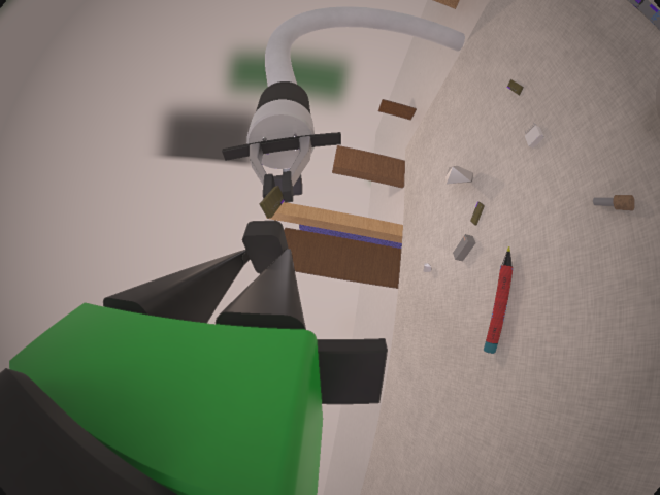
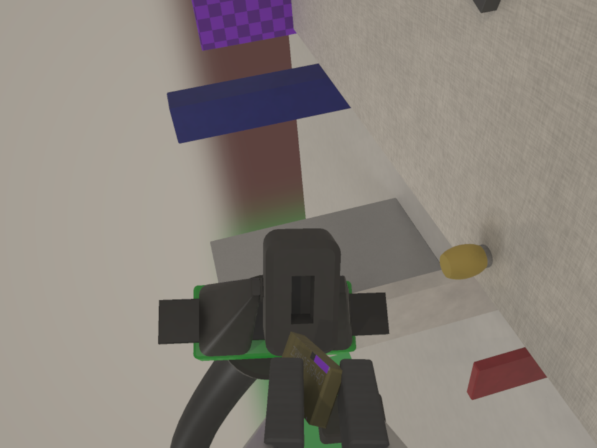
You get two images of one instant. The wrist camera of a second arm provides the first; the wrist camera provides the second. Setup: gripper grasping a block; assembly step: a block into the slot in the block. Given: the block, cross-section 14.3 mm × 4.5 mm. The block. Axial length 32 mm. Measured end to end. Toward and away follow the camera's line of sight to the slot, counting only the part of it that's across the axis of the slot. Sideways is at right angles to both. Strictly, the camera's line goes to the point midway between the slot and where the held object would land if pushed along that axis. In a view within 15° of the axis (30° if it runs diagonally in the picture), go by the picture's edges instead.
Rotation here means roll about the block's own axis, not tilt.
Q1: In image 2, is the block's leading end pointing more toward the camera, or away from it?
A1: Away

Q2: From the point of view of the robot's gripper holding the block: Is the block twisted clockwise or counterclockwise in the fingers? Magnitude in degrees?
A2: 19° clockwise

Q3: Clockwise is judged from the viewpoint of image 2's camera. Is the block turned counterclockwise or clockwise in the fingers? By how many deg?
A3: 19° clockwise

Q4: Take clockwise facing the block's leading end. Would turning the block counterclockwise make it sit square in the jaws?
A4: No
